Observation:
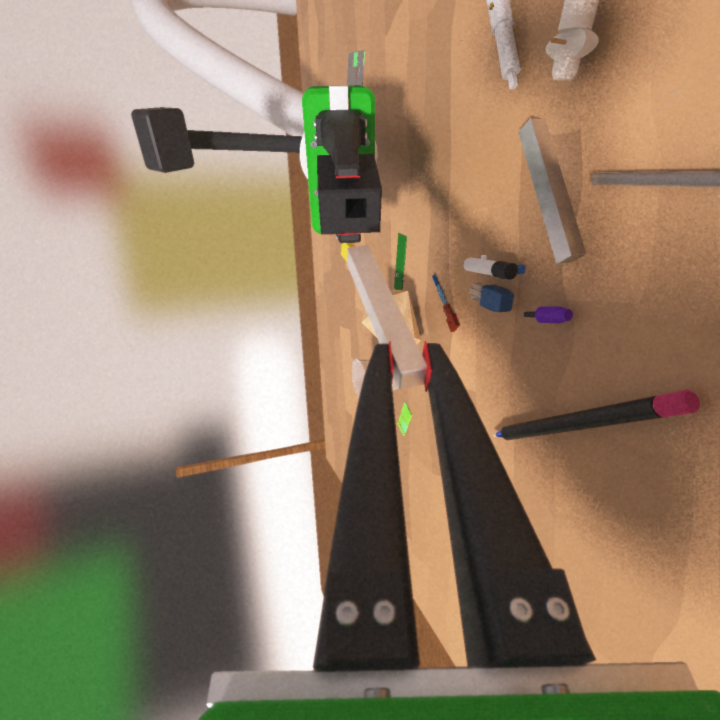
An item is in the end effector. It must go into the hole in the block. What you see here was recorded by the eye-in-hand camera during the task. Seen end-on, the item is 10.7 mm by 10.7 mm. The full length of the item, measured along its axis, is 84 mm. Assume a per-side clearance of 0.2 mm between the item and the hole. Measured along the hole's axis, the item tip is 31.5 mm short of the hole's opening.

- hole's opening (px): [356, 208]
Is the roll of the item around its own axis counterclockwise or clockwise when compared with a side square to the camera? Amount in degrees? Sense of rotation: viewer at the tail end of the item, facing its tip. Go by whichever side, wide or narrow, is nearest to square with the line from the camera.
clockwise, 20 deg
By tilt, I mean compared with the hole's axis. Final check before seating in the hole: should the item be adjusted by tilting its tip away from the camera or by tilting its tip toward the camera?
It should be adjusted by tilting its tip 2° away from the camera.
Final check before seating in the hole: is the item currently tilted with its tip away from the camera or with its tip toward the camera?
It is tilted with its tip 2° toward the camera.
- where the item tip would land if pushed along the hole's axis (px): [353, 222]
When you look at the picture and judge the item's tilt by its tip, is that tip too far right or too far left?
The tip is too far left.
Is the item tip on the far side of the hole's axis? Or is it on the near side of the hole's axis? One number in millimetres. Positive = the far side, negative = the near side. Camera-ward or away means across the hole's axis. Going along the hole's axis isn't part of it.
+8.0
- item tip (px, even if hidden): [357, 254]
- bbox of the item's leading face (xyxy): [348, 245, 366, 263]
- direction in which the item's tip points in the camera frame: [-0.26, -0.73, 0.64]
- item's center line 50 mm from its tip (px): [386, 319]
